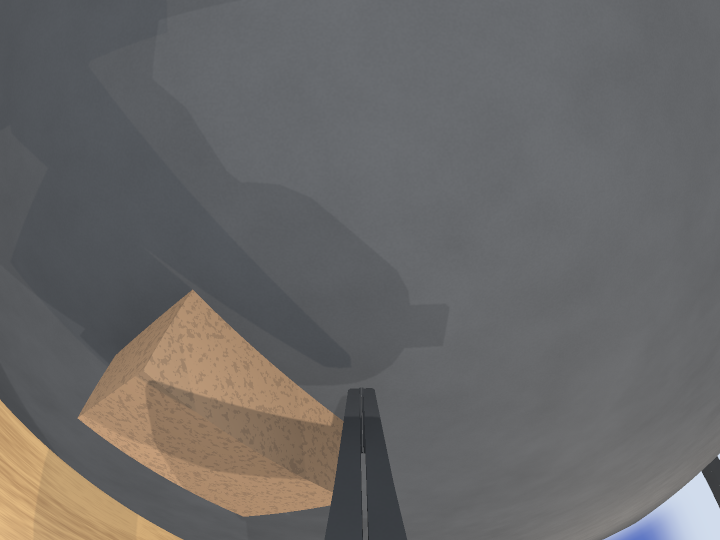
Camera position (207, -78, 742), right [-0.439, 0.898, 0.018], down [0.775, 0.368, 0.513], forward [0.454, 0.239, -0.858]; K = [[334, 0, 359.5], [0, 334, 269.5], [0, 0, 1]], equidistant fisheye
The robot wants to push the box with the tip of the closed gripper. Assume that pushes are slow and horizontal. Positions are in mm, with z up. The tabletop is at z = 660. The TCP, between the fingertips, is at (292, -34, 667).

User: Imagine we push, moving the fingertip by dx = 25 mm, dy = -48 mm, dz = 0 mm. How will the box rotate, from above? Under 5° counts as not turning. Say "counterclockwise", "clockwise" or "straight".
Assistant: counterclockwise
